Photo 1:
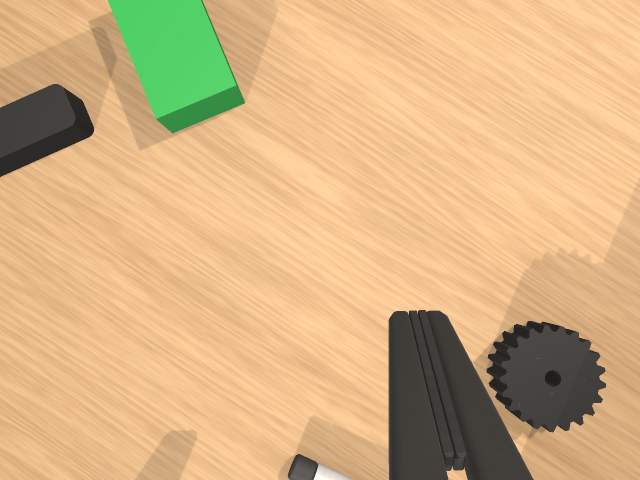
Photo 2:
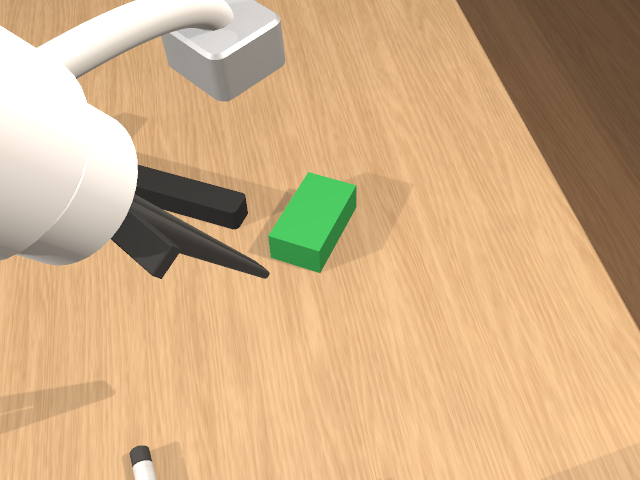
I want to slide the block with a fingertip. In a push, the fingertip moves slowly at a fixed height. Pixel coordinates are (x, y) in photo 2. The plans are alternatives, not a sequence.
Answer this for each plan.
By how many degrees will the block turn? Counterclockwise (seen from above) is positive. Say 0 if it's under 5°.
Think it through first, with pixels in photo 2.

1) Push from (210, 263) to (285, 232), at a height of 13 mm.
Center of mass: (314, 221)
Looking along the push, its line passes 1 mm right of the center of mass.
The fingertip meets that side 51° from head-on, so it slides along it, and the force ends up right of the center of mass.
That turns it counterclockwise.
Answer: 13

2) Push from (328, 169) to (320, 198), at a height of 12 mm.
Center of mass: (314, 221)
The line of the push goes through the center of mass.
That leaves almost no lever to turn it.
Answer: 0
